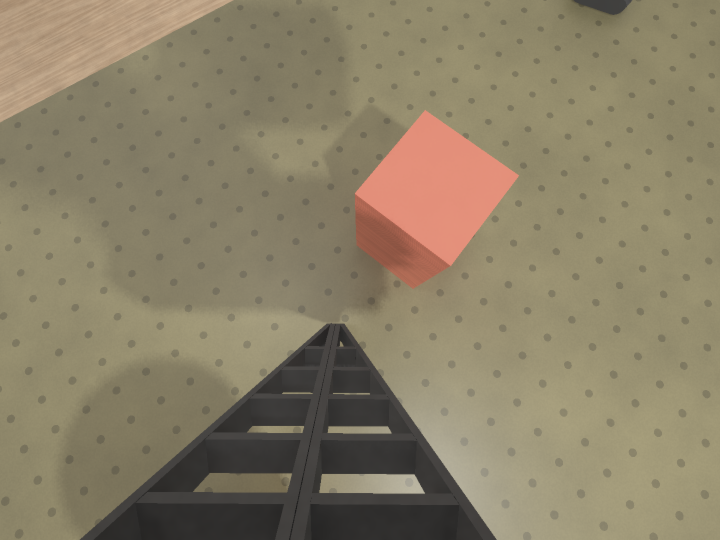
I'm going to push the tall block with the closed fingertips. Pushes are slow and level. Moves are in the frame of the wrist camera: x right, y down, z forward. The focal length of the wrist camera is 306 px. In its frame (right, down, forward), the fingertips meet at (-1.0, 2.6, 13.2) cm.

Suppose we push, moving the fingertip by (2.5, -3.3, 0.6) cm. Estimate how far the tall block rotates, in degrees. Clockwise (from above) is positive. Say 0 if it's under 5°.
0
